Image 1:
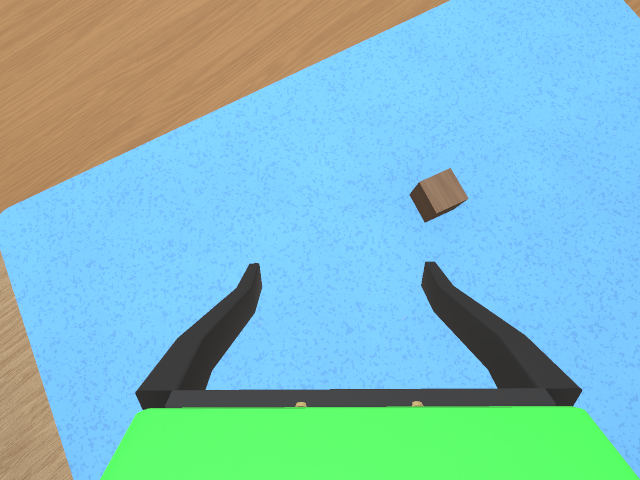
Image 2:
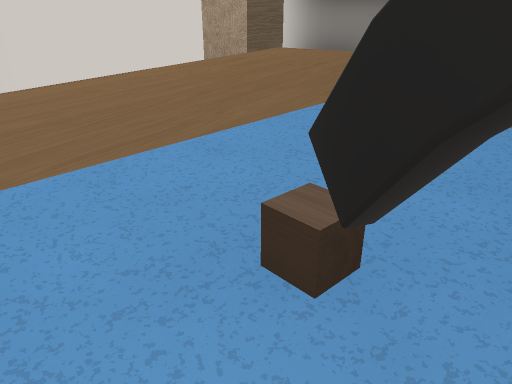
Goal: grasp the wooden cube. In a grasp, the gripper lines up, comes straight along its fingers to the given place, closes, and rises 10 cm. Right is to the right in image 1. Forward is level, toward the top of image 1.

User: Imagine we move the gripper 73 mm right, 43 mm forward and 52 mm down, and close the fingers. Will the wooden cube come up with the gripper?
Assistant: No

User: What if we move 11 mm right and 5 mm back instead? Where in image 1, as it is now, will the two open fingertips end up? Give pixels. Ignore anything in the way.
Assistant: [281, 284] and [444, 282]

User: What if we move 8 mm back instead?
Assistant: [260, 289] and [423, 288]

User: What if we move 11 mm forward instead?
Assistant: [261, 256] and [421, 254]

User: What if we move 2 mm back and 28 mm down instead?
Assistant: [269, 283] and [409, 281]

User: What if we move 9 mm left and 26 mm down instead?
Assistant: [254, 279] and [394, 278]

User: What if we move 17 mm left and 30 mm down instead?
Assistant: [243, 280] and [380, 278]

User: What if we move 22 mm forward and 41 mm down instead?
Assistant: [274, 249] and [401, 248]
